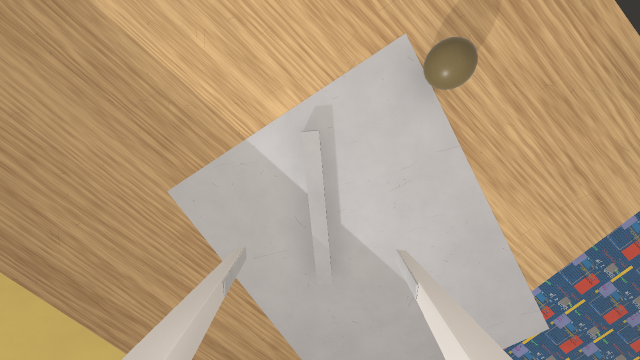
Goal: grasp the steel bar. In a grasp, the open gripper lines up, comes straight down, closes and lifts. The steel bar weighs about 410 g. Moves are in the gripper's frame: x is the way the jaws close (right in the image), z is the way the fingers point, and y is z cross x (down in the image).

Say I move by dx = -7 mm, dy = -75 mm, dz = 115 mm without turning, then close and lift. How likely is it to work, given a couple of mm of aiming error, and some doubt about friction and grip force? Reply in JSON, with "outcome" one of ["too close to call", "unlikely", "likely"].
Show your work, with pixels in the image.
Open fingertips: (271, 121) and (359, 122)
Their height above the table: 12 mm
Way in: clear.
Between the pads: nothing. They close 4 mm to the side of it.
Answer: {"outcome": "unlikely"}

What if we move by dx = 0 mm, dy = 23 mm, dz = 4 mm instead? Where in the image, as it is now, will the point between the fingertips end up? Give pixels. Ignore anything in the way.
(320, 284)

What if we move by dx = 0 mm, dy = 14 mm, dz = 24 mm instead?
(320, 252)

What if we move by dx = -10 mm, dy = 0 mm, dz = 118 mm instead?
(312, 194)

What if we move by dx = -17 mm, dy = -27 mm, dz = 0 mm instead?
(291, 209)

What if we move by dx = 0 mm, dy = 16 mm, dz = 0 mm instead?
(320, 278)

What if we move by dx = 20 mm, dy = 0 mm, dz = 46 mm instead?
(347, 222)

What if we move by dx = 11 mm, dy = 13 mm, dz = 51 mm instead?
(335, 234)

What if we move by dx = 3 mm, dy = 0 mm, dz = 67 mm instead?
(324, 211)
